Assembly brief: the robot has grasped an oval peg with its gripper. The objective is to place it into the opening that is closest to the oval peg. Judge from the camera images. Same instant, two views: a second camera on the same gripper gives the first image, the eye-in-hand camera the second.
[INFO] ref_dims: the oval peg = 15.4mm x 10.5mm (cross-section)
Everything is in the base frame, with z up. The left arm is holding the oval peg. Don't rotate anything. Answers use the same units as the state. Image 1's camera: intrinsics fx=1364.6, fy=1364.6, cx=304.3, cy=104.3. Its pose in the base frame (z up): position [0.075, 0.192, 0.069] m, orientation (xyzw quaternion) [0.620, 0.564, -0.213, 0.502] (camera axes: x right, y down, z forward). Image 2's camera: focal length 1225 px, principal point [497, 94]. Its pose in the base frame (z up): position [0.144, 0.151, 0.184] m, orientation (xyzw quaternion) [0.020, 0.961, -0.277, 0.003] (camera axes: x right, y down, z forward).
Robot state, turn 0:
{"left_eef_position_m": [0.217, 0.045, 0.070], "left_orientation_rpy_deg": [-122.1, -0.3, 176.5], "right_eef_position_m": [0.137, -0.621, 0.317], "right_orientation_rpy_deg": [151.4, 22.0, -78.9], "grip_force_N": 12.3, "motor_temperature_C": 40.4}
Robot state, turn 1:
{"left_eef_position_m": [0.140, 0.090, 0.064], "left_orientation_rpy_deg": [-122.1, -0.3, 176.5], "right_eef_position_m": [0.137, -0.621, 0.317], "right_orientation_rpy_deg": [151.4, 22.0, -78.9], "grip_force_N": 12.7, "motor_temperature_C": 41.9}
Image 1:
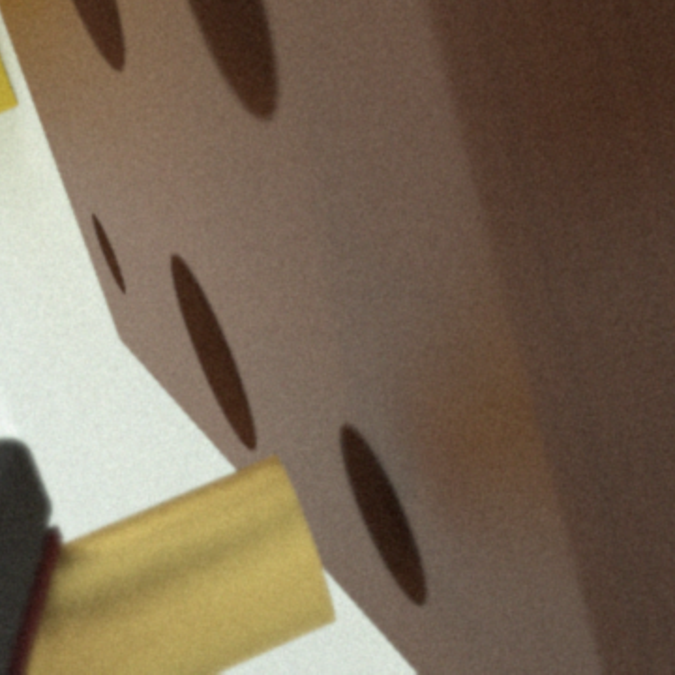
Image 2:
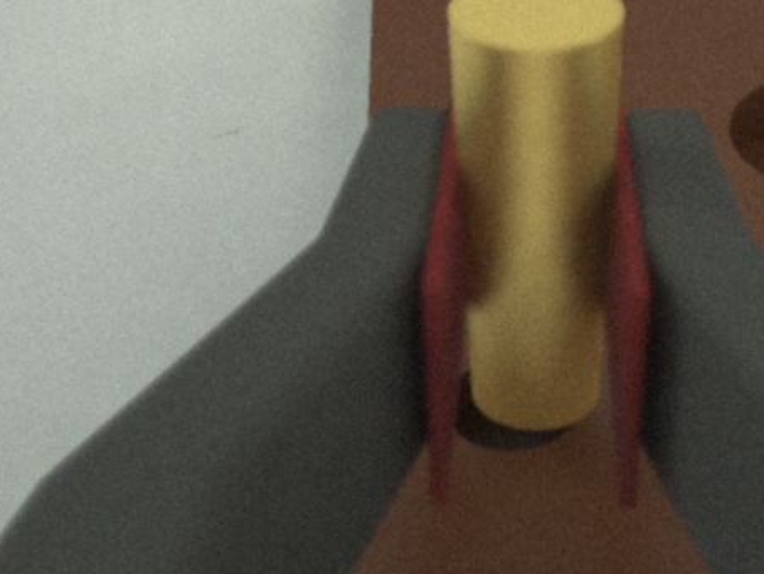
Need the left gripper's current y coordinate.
0.090
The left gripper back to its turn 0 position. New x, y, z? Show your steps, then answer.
Now at [0.140, 0.090, 0.064]
Move by [0.077, -0.045, 0.006]
x: 0.140 + 0.077 = 0.217
y: 0.090 - 0.045 = 0.045
z: 0.064 + 0.006 = 0.070
Final answer: [0.217, 0.045, 0.070]
